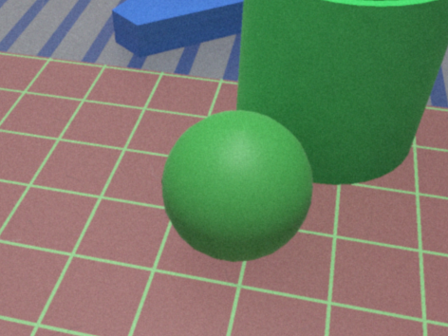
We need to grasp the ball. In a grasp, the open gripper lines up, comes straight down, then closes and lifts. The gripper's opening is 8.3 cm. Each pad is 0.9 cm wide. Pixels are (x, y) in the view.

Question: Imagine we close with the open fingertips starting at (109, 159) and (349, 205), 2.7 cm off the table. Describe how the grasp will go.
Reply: It's held firmly, and lifts cleanly.
